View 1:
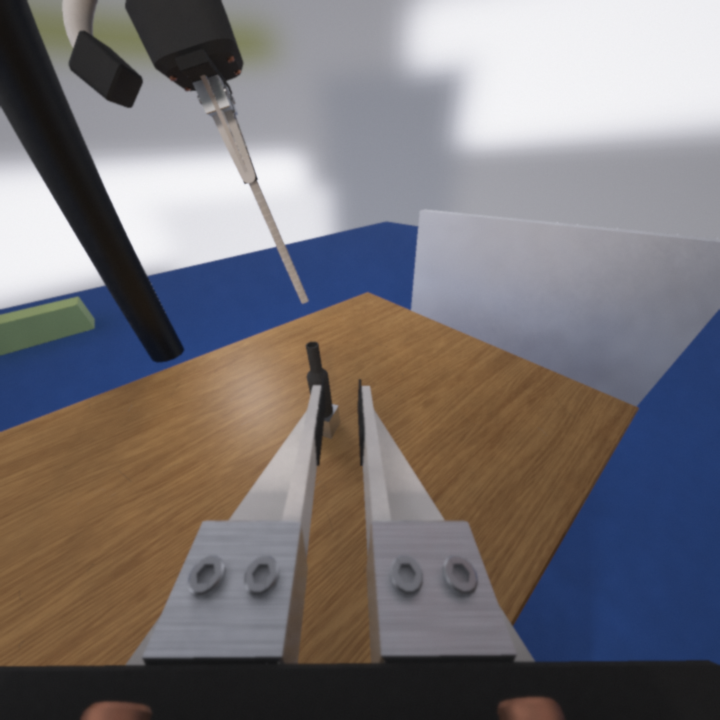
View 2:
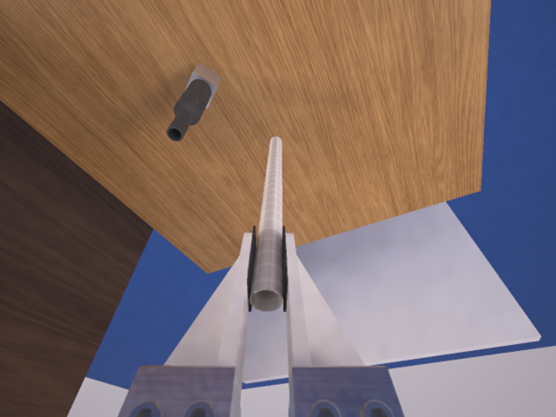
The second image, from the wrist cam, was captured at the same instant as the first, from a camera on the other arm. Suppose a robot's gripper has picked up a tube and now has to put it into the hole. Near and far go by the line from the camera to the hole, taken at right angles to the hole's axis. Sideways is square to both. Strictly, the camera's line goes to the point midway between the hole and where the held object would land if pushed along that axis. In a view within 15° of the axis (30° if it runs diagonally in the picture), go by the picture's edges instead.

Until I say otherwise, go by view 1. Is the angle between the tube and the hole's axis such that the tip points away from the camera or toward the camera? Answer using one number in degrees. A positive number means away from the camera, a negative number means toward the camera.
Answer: +1

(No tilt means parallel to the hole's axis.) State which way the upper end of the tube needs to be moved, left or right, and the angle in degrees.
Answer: Right, 13 degrees

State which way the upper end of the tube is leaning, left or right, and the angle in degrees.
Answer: Left, 13 degrees

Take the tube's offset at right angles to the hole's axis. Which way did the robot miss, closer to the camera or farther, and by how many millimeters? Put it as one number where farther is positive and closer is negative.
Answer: +80 mm
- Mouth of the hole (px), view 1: (312, 344)
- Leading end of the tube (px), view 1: (304, 301)
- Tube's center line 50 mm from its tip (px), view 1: (287, 261)
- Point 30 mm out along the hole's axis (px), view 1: (307, 317)
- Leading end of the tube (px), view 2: (275, 142)
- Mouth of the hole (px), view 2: (174, 134)
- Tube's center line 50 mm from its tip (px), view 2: (274, 165)
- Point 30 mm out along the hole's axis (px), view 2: (162, 154)
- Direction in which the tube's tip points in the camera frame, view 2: [0.01, -0.50, 0.87]
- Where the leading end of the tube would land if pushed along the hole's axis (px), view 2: (275, 135)
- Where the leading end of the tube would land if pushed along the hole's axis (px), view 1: (306, 309)

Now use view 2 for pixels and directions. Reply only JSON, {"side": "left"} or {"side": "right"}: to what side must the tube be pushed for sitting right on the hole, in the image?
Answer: {"side": "left"}

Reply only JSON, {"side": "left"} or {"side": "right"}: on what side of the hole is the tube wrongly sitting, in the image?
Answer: {"side": "right"}
